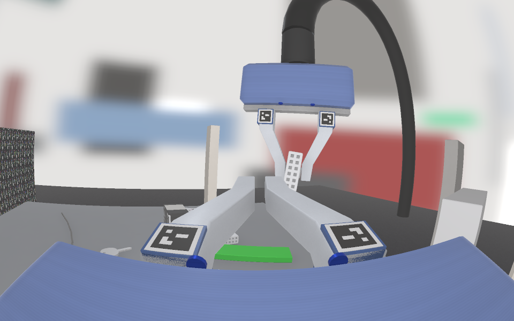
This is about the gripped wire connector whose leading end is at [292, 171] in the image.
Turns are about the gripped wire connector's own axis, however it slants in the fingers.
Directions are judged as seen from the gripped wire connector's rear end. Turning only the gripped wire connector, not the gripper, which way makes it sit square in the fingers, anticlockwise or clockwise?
clockwise
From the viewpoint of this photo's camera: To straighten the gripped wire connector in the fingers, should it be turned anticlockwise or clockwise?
anticlockwise
